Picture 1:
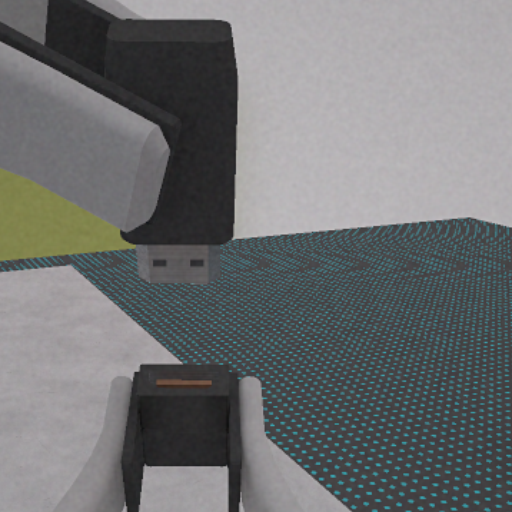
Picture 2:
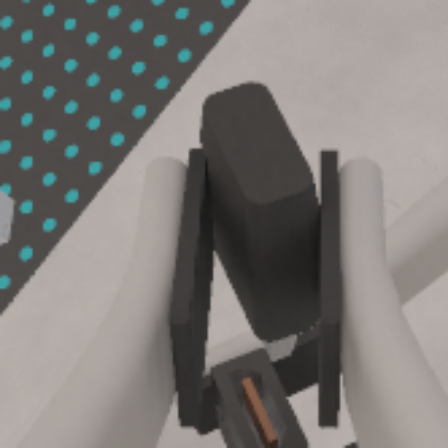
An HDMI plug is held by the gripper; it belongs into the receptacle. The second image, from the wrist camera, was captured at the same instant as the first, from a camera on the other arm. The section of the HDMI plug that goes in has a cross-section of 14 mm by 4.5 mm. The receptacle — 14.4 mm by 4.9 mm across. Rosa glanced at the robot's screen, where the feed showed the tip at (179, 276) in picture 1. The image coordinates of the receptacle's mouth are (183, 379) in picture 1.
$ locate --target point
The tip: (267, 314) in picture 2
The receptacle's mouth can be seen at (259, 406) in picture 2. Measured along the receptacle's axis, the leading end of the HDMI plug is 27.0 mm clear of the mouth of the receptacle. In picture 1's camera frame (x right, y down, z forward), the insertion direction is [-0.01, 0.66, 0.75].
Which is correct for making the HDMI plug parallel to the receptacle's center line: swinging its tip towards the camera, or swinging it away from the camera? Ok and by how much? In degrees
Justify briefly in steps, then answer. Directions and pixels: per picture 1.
If it were straight, the HDMI plug would be seen about 54° from end-on
It's seen about 54° from end-on
Its tail end leans 54 - 54 = 0°
Answer: 0°

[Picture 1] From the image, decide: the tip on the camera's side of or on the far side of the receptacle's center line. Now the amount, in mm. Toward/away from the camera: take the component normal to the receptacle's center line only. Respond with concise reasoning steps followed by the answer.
Picture 1: tip at (179, 276), receptacle at (183, 379)
Picture 2: tip at (267, 314), receptacle at (259, 406)
Let g be the gap along the axis, d the offset away from picture 1's camera, and s the offset to the right in picture 1
s ≈ 0.0 mm
In picture 1 it looks 17.8 mm out along the axis: 0.72 g + 0.7 d = 17.8
In picture 2 it looks 2.1 mm across the axis (right is positive): -0.93 d - 0.37 s = 2.1
Solving: g = 26.9 mm, d = -2.3 mm
Answer: 2.3 mm to the camera's side

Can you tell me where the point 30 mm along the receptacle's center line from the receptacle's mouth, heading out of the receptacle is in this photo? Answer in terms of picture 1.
(178, 253)

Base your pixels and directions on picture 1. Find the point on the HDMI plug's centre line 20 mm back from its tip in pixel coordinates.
(175, 166)

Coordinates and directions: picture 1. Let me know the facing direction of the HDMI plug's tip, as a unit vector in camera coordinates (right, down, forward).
[-0.01, 0.66, 0.75]

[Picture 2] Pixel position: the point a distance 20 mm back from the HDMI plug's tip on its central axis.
(262, 234)

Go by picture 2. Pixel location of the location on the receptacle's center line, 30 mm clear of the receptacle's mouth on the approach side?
(251, 309)

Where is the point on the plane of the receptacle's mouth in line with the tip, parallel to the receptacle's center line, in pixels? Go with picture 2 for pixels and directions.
(272, 400)

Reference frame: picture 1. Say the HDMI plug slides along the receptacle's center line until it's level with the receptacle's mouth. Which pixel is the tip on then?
(184, 387)

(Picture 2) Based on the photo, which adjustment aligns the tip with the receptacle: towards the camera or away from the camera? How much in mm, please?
0.8 mm towards

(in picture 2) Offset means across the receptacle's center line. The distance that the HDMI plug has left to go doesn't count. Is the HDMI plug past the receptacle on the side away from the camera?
Yes
